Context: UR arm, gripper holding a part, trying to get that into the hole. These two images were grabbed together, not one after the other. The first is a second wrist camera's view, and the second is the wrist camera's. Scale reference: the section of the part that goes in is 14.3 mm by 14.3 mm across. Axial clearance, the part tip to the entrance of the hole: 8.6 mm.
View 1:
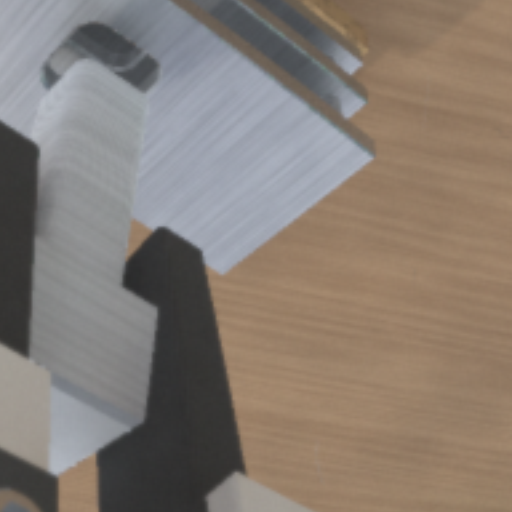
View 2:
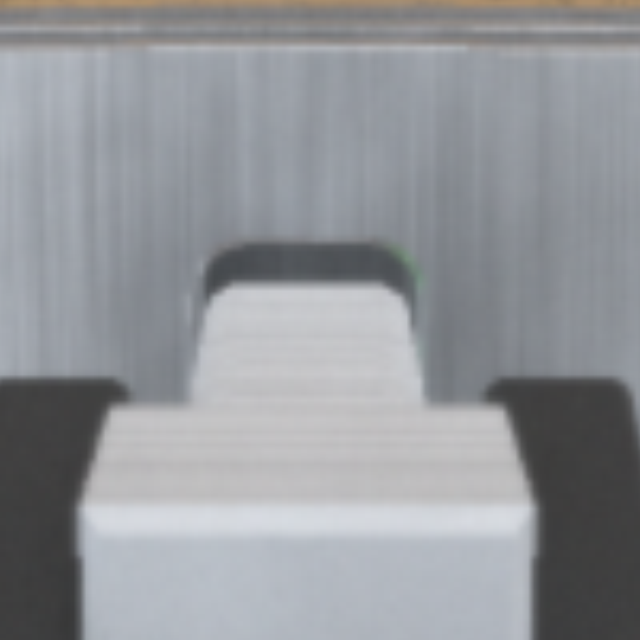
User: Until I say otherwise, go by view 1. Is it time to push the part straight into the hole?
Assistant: Yes. It's lined up and straight, so guide it straight in.
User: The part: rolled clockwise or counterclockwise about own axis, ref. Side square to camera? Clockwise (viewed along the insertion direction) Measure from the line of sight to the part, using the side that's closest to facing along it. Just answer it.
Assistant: clockwise
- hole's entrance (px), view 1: (100, 74)
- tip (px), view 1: (94, 104)
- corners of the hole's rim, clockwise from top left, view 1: (90, 16), (168, 71), (110, 128), (34, 78)
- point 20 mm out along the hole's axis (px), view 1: (84, 149)
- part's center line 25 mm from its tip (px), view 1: (71, 209)
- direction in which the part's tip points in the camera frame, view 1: [0.15, -0.68, 0.72]
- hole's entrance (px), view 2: (307, 354)
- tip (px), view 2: (307, 383)
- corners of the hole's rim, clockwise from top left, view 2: (195, 245), (419, 245), (416, 460), (197, 460)
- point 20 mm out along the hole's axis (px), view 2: (307, 426)
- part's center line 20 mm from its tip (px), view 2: (307, 462)
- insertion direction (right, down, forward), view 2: [0.00, -0.28, 0.96]
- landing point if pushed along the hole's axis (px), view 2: (307, 354)
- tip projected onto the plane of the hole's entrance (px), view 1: (100, 74)
